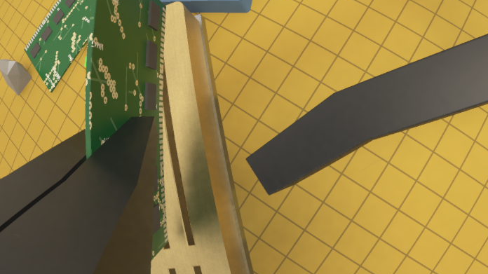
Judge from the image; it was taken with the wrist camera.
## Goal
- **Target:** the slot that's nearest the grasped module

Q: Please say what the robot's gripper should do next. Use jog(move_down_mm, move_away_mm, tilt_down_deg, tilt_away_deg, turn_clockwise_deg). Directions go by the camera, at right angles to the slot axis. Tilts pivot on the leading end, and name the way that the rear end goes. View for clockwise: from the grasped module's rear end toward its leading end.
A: jog(2.2, 2.3, -7, 12, -13)
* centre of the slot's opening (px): [170, 133]
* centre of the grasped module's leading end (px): [160, 124]
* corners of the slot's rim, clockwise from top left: [155, 36], [160, 34], [193, 242], [187, 243]
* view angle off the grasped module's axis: 20°
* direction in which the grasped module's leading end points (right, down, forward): [0.00, -0.04, 1.00]
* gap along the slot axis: 12.6 mm
